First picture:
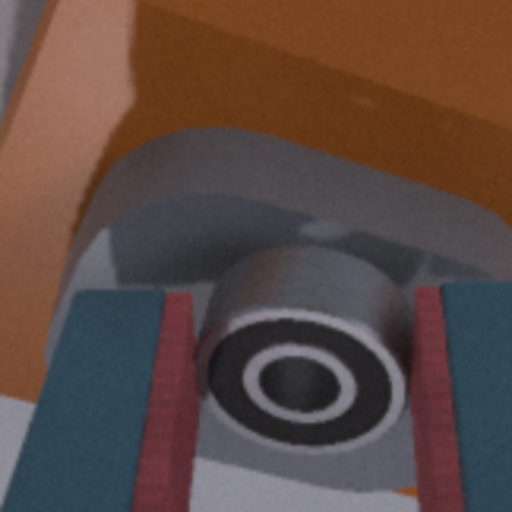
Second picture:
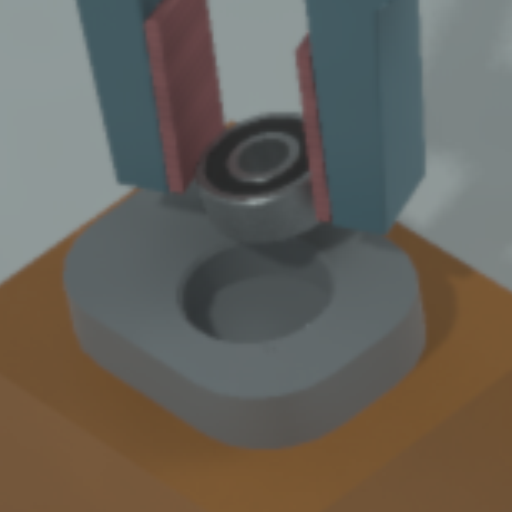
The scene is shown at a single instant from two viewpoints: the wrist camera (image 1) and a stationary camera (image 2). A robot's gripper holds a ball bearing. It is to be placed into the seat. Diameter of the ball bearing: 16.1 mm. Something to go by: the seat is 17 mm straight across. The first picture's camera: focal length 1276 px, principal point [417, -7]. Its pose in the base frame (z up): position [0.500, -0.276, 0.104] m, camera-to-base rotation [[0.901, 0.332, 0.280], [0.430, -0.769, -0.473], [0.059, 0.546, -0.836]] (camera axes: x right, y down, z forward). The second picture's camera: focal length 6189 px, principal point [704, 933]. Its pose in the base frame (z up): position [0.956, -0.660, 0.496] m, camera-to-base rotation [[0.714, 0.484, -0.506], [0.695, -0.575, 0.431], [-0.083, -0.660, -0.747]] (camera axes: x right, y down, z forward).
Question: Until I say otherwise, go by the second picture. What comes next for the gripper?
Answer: Tilt the ball bearing's back end 7° to the right and 4° nearer to the camera, pivoting on its leading end. Move the ball bearing 4.2 mm to the left and 9.5 mm nearer to the camera. Then slide it straight in.
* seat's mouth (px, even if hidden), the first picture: [328, 366]
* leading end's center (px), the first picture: [312, 323]
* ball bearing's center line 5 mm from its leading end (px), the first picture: [301, 374]
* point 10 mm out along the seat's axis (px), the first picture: [328, 468]
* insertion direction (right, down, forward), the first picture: [-0.06, -0.55, 0.84]
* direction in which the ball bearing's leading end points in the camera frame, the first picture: [0.09, -0.54, 0.84]
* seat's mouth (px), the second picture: [256, 288]
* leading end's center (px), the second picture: [277, 196]
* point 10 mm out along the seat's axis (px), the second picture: [244, 222]
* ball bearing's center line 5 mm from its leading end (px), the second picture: [265, 162]
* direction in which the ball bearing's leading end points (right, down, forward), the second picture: [0.22, 0.68, 0.70]
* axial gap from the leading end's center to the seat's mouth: 4.6 mm
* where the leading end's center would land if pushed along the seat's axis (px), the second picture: [282, 226]
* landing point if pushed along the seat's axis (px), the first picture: [312, 279]
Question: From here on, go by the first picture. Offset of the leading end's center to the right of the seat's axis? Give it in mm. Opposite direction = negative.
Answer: -1.3
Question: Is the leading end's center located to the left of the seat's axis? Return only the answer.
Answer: yes
